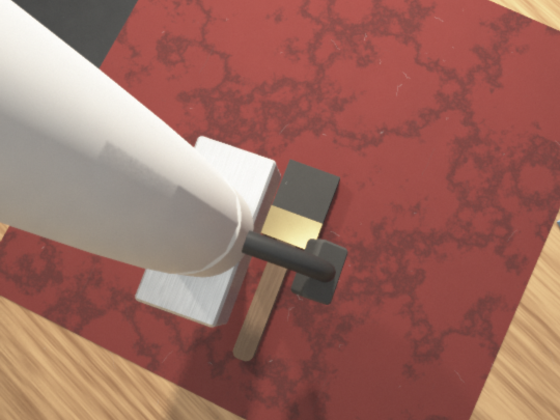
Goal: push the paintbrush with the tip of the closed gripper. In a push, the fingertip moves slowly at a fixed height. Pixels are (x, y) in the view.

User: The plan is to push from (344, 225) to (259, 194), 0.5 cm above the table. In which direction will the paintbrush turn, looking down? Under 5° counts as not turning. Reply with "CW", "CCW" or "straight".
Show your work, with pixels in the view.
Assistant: In the view, it goes mostly left.
The center of mass is at (287, 242).
The push's line passes above the center of mass.
Pushing left, above the center of mass, turns it counterclockwise.
Answer: CCW
